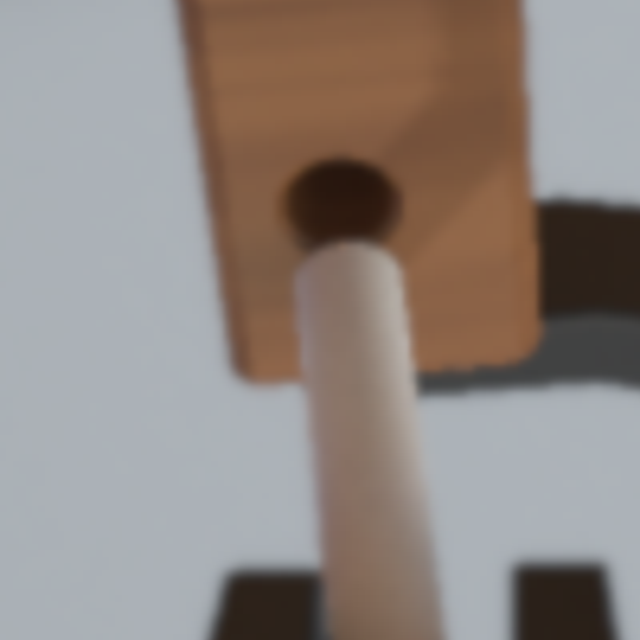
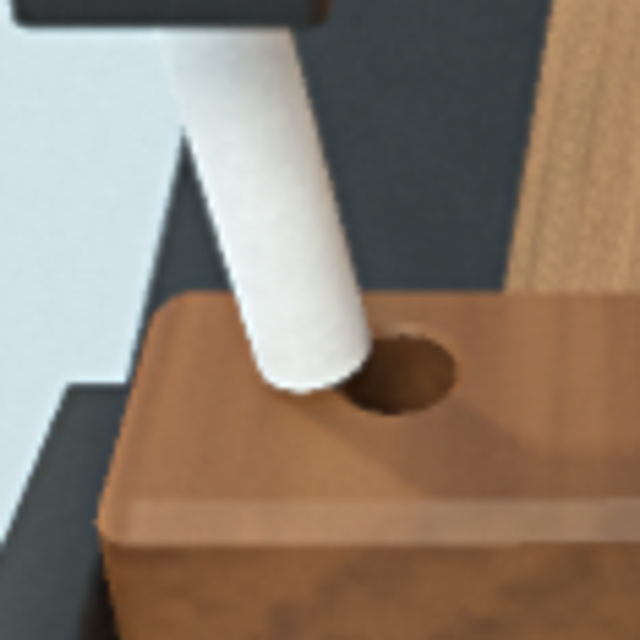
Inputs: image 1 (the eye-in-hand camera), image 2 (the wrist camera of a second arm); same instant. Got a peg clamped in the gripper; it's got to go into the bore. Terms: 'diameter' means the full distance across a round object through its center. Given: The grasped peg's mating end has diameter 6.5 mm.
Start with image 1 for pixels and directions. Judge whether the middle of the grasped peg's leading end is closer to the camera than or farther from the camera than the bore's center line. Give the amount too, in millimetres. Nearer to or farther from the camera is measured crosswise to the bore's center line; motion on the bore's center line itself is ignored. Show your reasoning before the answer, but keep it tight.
Image 1: tip at (347, 274), bore at (339, 207)
Image 2: tip at (316, 356), bore at (397, 367)
Let g be the gap along the axis, d the offset away from image 1's camera, and s the offset to the right in image 1
s ≈ 0.1 mm
In image 1 it looks 4.2 mm out along the axis: 0.61 g + 0.79 d = 4.2
In image 2 it looks -4.6 mm across the axis (right is positive): -0.99 d - 0.16 s = -4.6
Solving: g = 0.9 mm, d = 4.6 mm
Answer: farther, 4.6 mm
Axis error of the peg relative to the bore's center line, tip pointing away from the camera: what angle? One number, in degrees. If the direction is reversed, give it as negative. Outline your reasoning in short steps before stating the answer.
If it were straight, the peg would be seen about 39° from end-on
It's seen about 46° from end-on
Its back end leans 46 - 39 = 7° farther from the camera, so its tip points closer to the camera
Answer: -7
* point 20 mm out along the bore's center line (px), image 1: (357, 431)
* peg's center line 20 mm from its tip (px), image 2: (235, 71)
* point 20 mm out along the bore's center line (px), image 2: (374, 78)
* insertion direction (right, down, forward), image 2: [-0.01, 0.83, 0.56]
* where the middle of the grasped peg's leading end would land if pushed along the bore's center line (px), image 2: (317, 367)
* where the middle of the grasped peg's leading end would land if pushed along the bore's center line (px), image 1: (346, 266)
